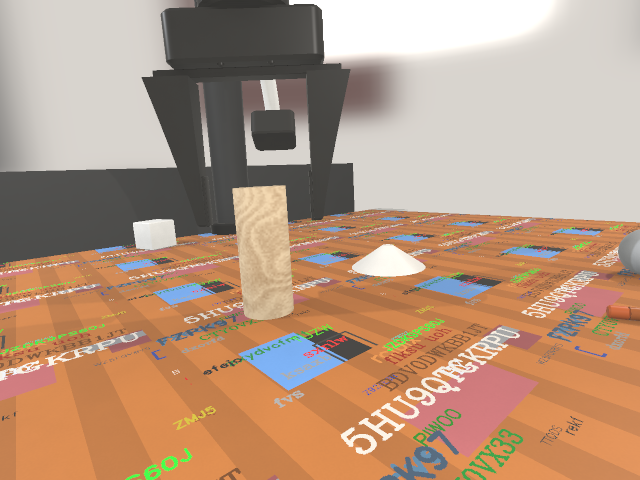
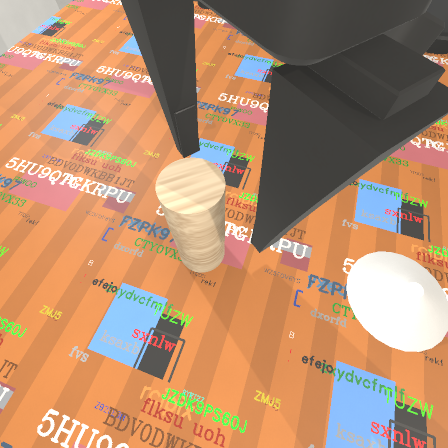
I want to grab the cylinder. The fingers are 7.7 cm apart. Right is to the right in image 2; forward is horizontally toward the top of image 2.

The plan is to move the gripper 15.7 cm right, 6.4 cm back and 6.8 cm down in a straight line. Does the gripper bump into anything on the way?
Yes.
